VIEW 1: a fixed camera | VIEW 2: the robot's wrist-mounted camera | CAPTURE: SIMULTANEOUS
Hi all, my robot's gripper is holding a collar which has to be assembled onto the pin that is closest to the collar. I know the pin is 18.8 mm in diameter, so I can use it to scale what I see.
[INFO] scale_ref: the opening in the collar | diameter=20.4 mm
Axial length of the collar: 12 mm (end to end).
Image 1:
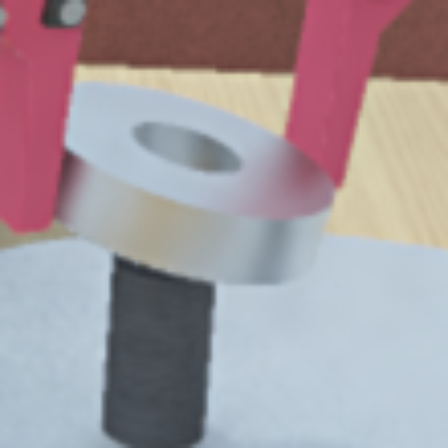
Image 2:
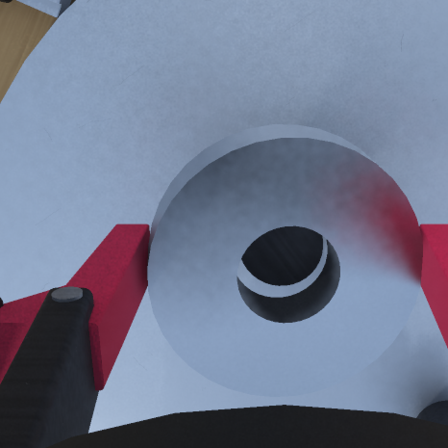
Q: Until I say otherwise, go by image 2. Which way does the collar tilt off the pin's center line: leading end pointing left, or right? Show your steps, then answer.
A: Leading end at (279, 253)
10 mm back along its center line: (287, 271)
If it were straight, that would be at (278, 265)
The difference has a component of 9.2 px right
At about 5.07 px/mm, that's 9.2 / 5.07 = 1.8 mm
Its tail end leans asin(1.8 / 10) = 10° that way, so its leading end points left
Answer: Left
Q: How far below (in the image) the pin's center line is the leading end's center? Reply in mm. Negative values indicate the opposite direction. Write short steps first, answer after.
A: Leading end at (279, 253), pin at (280, 245)
Gap along the axis ≈ 8.5 mm
Pushed straight on, it lands at (281, 243)
Its miss has a component of 2.1 px toward the top of the picture
Scale that way ≈ 4.4 px/mm
Offset = 2.1 / 4.4 = 0.5 mm
Answer: -0.5
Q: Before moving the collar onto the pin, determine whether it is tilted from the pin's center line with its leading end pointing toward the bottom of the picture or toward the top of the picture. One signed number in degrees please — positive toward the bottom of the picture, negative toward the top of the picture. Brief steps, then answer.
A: Leading end at (279, 253)
10 mm back along its center line: (287, 271)
If it were straight, that would be at (278, 265)
The difference has a component of 5.6 px toward the bottom of the picture
At about 4.89 px/mm, that's 5.6 / 4.89 = 1.1 mm
Its tail end leans asin(1.1 / 10) = 6° that way, so its leading end points toward the top of the picture
Answer: -6
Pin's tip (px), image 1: (165, 259)
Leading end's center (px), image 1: (167, 212)
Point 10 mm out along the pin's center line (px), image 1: (168, 205)
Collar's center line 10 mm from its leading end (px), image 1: (183, 160)
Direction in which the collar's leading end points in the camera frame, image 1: [-0.28, 0.95, 0.14]
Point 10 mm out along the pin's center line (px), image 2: (279, 256)
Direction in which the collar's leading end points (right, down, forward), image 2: [-0.15, -0.36, 0.92]
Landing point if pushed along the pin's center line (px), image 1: (163, 258)
